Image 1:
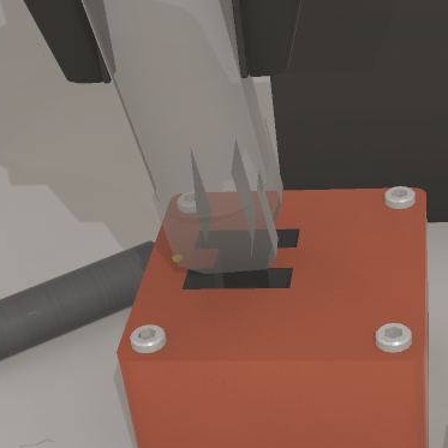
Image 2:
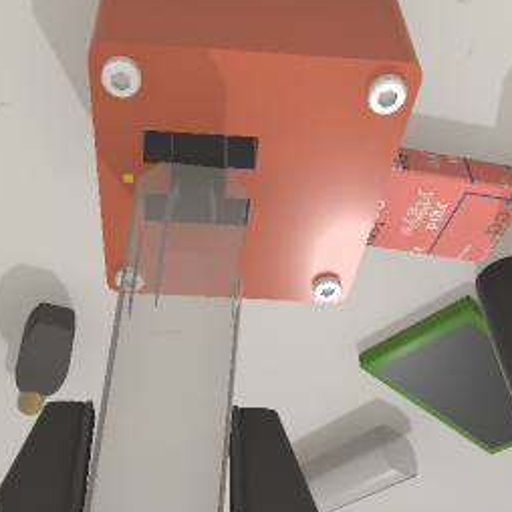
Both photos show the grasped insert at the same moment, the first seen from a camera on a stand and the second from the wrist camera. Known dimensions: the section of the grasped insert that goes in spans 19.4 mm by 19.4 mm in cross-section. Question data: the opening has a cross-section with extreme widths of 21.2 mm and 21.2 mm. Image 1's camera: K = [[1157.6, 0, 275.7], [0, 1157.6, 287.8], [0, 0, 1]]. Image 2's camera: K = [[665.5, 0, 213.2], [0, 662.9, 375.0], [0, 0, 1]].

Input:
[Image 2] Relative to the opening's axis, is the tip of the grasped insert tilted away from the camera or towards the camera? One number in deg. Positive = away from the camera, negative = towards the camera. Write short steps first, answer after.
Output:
If it were straight, the grasped insert would be seen about 39° from end-on
It's seen about 53° from end-on
Its rear end leans 53 - 39 = 14° away from the camera, so its tip points towards the camera
=> -14
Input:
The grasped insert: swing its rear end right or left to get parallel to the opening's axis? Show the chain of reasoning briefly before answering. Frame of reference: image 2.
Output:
Tip at x=194, y=186
50 mm back along its center line: x=164, y=437
If it were straight, that would be at x=189, y=405
The difference has a component of 26.2 px left
At about 6.42 px/mm, that's 26.2 / 6.42 = 4.1 mm
Its rear end leans asin(4.1 / 50) = 5° that way, so its tip points right
=> right
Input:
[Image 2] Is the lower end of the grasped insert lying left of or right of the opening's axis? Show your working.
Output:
Tip at x=194, y=186, opening at x=198, y=181
Gap along the axis ≈ 2.2 mm
Pushed straight in, it lands at x=194, y=179
Its miss has a component of 3.2 px left
Scale that way ≈ 5.17 px/mm
Offset = 3.2 / 5.17 = 0.6 mm
=> left
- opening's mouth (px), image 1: x=242, y=258
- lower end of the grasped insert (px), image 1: x=238, y=247
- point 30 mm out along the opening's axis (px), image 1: x=225, y=124
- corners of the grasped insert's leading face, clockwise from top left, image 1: x=211, y=227, x=271, y=222, x=267, y=269, x=204, y=273
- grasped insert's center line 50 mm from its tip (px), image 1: x=175, y=50
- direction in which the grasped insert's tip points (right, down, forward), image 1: [0.19, 0.64, 0.75]
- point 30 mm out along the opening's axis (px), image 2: x=195, y=296
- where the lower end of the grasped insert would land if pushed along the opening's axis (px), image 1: x=239, y=257
